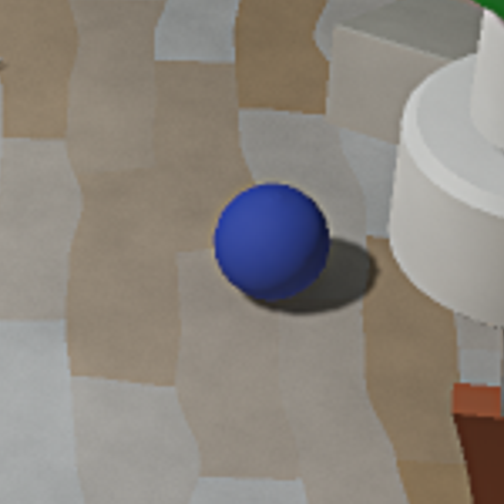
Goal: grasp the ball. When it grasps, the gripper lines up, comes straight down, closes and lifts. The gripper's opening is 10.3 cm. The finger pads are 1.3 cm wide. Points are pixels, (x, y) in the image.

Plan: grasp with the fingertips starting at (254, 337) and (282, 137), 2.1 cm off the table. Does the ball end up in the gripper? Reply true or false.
true
